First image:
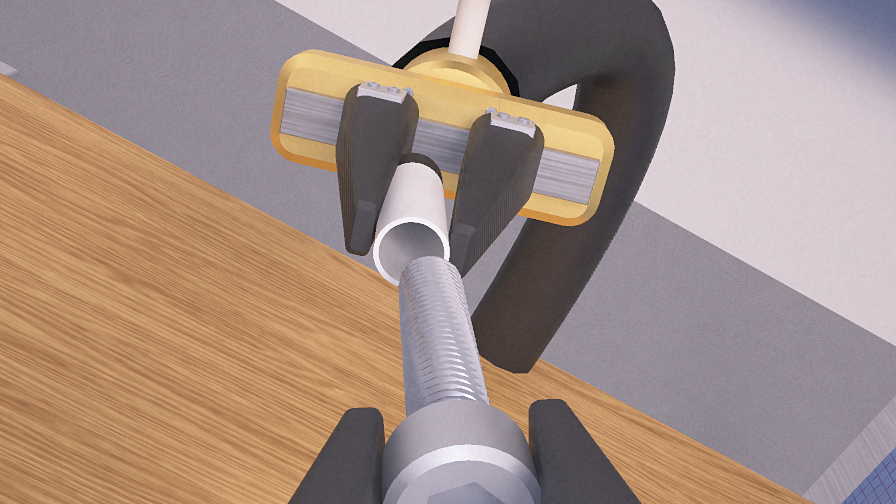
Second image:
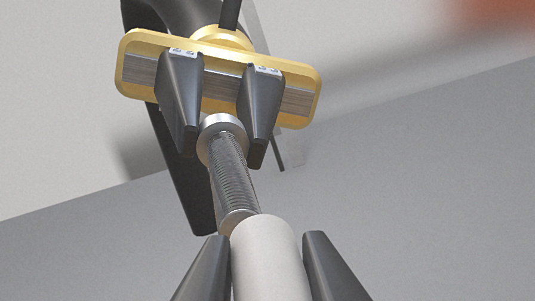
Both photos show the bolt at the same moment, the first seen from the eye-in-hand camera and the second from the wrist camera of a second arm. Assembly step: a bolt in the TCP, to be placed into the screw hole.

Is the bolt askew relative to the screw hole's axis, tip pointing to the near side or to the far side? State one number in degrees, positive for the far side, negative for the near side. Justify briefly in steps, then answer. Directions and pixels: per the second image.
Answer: Tip at (242, 231)
50 mm back along its center line: (228, 170)
If it were straight, that would be at (233, 171)
The difference has a component of 1.1 px to the near side
At about 2.23 px/mm, that's 1.1 / 2.23 = 0.5 mm
Its rear end leans asin(0.5 / 50) = 1° that way, so its tip points to the far side
Final answer: 1
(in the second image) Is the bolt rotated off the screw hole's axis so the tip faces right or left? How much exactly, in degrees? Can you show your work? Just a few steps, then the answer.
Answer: Tip at (242, 231)
50 mm back along its center line: (228, 170)
If it were straight, that would be at (233, 171)
The difference has a component of 5.0 px left
At about 2.43 px/mm, that's 5.0 / 2.43 = 2.1 mm
Its rear end leans asin(2.1 / 50) = 2° that way, so its tip points right
Final answer: Right, 2°
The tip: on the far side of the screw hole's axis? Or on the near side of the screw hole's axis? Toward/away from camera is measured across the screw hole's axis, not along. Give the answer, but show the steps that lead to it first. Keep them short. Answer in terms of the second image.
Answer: The second image: tip at (242, 231), screw hole at (262, 243)
The first image: tip at (429, 284), screw hole at (411, 253)
Let g be the gap along the axis, d the offset away from the second image's camera, and s the offset to the right in the second image
s ≈ -5.5 mm
In the second image it looks 5.1 mm out along the axis: 0.52 g - 0.85 d - 0.03 s = 5.1
In the first image it looks 7.6 mm out along the axis: 0.35 g + 0.9 d - 0.27 s = 7.6
Solving: g = 12.6 mm, d = 1.9 mm
Final answer: Far side
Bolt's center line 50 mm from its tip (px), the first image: (444, 382)
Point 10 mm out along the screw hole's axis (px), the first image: (411, 267)
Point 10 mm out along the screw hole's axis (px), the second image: (258, 227)
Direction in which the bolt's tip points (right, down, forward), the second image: [0.16, 0.36, -0.92]
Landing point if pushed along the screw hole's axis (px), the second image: (245, 252)
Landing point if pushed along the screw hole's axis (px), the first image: (429, 265)
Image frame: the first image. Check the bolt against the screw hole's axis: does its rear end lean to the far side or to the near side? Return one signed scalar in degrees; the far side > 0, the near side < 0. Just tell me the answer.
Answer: 0
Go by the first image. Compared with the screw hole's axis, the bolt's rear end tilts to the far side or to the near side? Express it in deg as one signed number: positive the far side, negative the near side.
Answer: 0
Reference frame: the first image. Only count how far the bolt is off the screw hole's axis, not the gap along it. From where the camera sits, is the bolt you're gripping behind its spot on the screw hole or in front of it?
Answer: Behind
